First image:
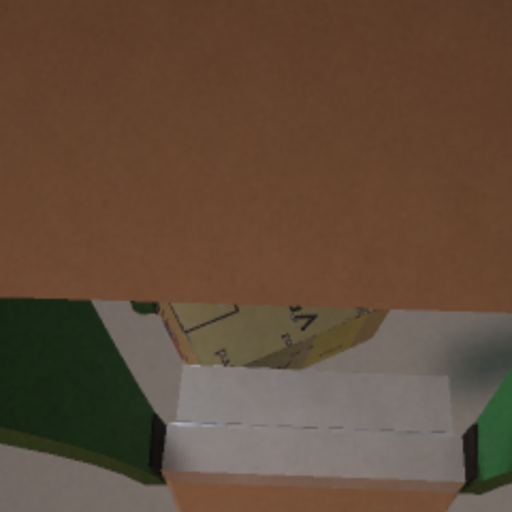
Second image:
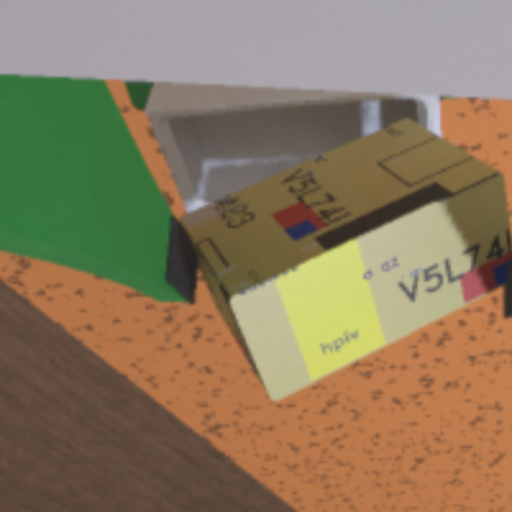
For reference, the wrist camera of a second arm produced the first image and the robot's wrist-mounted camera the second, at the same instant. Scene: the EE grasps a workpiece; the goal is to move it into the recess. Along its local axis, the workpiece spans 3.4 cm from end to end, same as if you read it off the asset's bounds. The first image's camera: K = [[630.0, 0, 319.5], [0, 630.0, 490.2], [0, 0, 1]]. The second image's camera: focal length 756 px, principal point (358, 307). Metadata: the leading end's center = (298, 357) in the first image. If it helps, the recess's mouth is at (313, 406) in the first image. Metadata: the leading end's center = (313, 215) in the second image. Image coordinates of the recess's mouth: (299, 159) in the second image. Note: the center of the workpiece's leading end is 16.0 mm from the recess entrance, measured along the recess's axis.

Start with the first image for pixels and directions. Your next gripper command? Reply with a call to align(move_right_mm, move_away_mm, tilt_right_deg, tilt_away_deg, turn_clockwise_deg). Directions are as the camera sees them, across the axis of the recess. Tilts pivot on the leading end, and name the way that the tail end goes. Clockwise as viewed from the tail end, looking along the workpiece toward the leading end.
align(4.1, -1.8, 29, 18, 3)
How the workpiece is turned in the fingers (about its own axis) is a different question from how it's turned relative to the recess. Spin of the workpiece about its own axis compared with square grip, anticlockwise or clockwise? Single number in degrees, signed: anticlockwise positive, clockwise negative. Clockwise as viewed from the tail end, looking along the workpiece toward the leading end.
+17
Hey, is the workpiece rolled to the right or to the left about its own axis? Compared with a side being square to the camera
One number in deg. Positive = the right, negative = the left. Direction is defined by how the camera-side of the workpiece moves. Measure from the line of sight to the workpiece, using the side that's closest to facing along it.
+17
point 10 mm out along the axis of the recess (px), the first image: (314, 373)
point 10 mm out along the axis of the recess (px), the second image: (295, 190)
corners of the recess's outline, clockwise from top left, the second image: (164, 123), (416, 103), (423, 193), (198, 208)
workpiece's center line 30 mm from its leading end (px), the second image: (375, 277)
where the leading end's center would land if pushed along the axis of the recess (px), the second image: (318, 165)
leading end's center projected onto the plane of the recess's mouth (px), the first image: (297, 409)
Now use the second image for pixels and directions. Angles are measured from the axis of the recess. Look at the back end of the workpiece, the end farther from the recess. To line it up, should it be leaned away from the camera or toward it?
Away
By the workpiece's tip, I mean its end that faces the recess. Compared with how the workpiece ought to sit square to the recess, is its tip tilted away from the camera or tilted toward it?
Away from the camera
